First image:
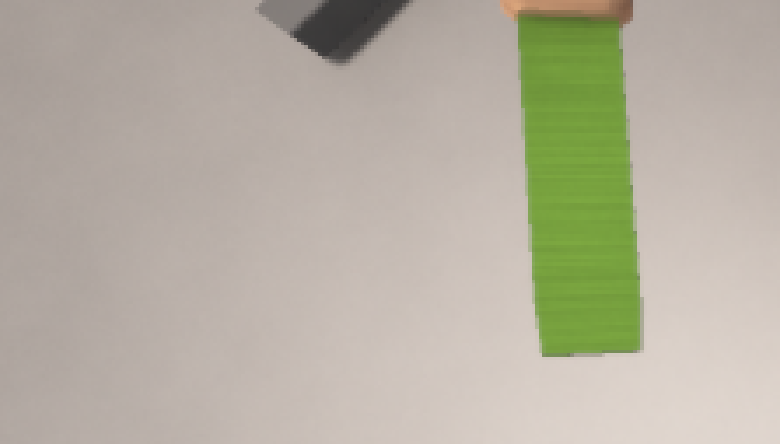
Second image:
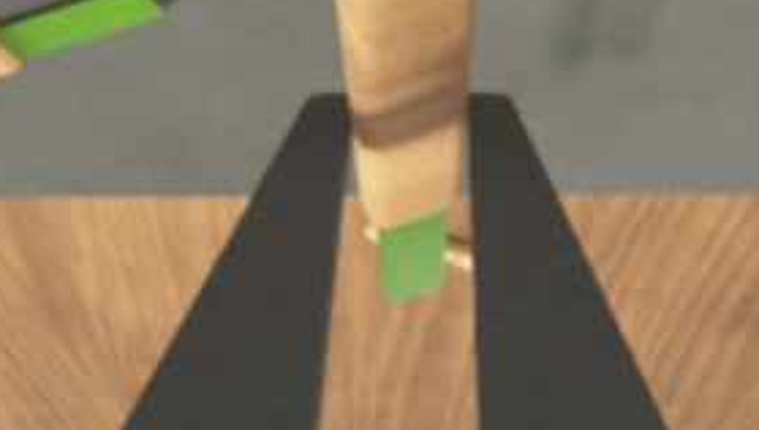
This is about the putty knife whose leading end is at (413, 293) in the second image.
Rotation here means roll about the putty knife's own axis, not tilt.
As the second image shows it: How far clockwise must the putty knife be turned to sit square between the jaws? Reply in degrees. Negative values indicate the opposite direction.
20.4

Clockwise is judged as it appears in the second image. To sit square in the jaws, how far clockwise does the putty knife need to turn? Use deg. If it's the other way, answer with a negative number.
20.4

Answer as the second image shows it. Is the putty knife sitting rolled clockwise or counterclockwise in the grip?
counterclockwise

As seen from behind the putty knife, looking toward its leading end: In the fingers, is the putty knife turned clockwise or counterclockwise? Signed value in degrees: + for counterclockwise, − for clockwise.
20.4
